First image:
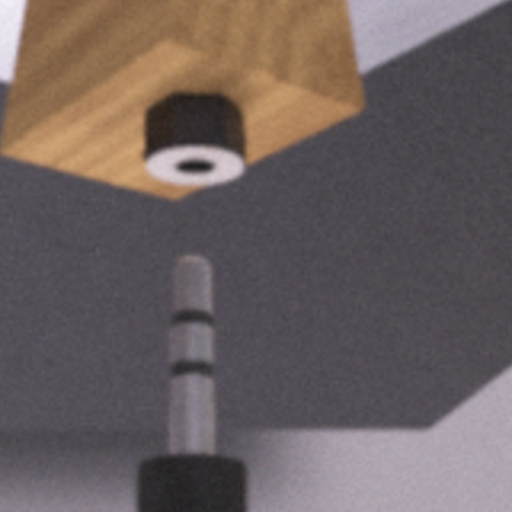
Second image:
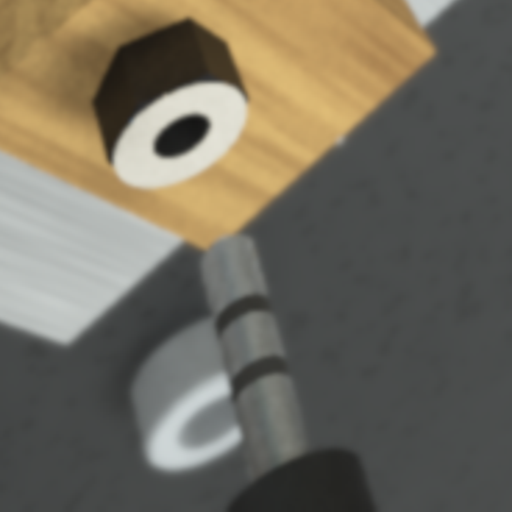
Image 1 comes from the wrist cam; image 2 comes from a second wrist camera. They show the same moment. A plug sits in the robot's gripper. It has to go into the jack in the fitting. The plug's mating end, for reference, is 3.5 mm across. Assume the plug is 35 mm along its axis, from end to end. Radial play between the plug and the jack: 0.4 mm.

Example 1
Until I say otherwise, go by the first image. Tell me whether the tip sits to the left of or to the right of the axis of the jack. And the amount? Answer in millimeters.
0.3 mm left
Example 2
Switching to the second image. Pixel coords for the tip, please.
(225, 247)
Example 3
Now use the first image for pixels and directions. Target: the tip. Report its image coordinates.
(192, 261)
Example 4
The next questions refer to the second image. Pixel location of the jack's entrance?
(181, 135)
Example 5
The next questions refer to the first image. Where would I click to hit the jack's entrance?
(195, 166)
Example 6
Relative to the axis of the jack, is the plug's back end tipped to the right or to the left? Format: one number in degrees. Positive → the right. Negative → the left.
0.0
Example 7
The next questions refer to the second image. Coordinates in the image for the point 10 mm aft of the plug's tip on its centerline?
(269, 420)
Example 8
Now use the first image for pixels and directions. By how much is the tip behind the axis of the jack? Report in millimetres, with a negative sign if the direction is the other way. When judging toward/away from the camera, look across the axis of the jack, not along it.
0.7
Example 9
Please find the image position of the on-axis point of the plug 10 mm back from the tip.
(192, 400)
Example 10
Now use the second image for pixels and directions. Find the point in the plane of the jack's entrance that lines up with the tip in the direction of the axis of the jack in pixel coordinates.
(189, 137)
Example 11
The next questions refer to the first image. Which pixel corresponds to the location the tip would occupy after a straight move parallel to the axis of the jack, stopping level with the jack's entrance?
(192, 168)
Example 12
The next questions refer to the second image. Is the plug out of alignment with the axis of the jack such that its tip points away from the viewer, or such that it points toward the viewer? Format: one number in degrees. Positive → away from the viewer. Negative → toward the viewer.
2.0
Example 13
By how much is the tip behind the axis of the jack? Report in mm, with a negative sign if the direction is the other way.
0.6
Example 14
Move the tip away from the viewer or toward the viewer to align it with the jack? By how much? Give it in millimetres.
0.6 mm toward
